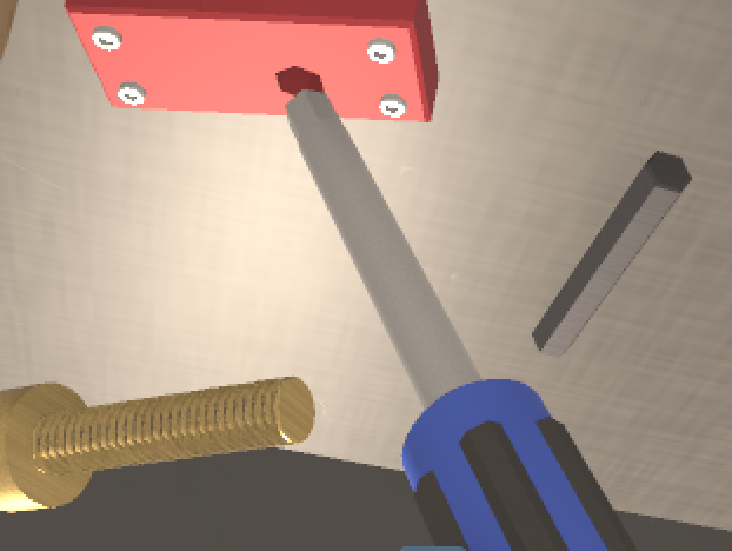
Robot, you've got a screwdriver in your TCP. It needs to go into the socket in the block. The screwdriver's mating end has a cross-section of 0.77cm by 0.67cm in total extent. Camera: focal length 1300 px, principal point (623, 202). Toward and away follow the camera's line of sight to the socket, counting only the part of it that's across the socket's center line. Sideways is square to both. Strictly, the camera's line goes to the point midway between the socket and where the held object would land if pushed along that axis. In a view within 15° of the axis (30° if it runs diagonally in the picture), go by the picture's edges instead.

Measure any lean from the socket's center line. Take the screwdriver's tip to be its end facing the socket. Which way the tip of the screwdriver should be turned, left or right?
It should be turned to the right.
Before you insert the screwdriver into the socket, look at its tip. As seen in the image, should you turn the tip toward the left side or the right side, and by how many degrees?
The right side, 21 degrees
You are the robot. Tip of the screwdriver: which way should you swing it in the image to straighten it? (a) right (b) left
a
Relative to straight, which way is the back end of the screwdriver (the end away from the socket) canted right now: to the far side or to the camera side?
Camera side
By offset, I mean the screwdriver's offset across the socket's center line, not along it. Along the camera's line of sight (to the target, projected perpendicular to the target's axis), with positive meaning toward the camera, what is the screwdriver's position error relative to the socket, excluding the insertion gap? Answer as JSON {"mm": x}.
{"mm": 4}
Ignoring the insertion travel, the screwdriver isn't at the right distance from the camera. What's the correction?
Move it farther from the camera.
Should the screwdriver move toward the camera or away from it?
away
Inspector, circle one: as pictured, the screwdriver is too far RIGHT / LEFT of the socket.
Right
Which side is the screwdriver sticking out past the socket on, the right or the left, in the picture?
right
